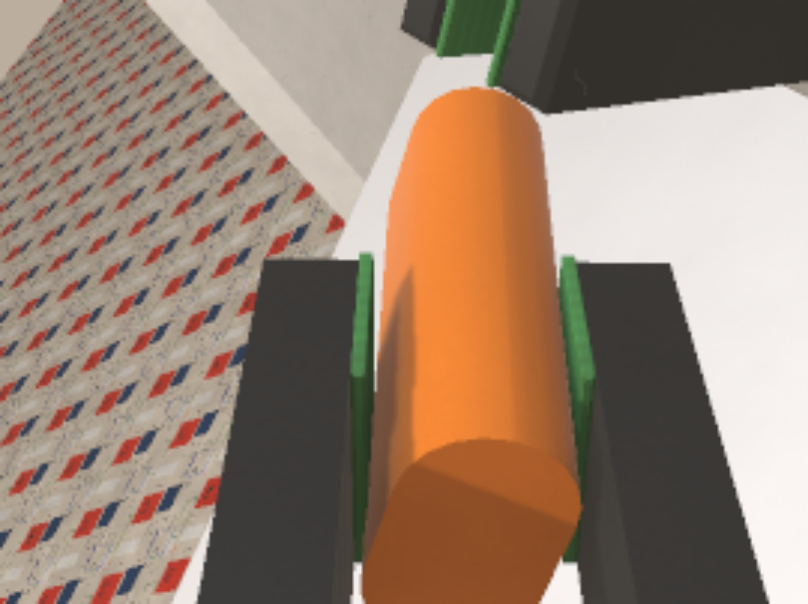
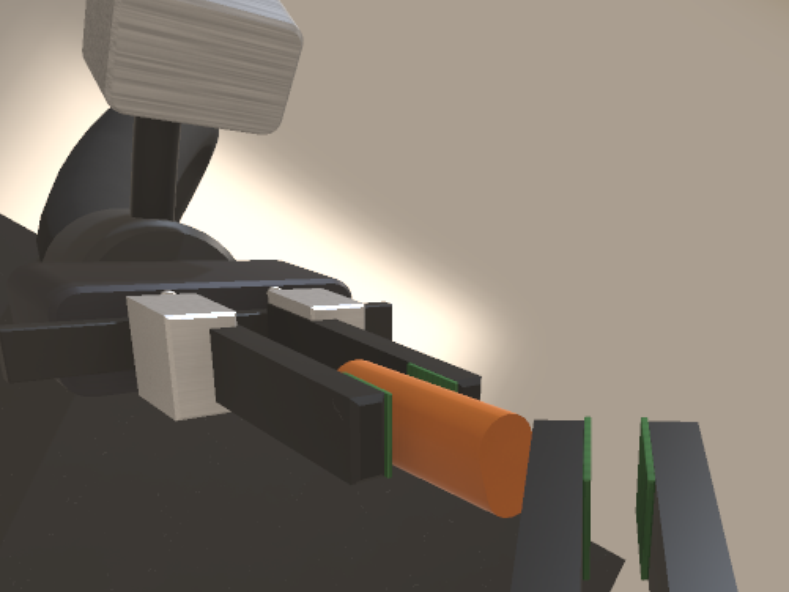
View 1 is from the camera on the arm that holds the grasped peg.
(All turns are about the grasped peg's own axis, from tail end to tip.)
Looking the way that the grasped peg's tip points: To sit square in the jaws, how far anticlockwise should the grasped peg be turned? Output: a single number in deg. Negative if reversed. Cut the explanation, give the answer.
+15.0

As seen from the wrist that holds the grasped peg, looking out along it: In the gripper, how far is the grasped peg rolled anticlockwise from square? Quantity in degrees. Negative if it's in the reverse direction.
-15.0

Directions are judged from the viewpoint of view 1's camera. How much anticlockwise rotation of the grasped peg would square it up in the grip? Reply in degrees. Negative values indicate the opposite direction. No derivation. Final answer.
+15.0

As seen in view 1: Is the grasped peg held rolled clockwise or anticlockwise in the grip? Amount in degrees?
15.0 degrees clockwise

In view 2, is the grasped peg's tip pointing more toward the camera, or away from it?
Toward
